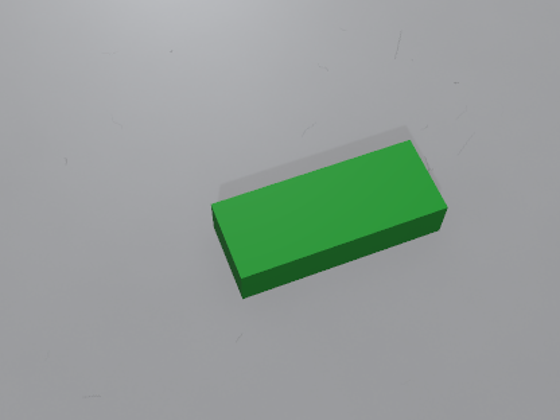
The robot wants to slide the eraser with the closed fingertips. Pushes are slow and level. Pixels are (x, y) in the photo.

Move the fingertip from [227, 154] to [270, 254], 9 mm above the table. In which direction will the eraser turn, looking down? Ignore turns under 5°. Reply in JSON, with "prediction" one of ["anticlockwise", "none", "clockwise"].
{"prediction": "anticlockwise"}
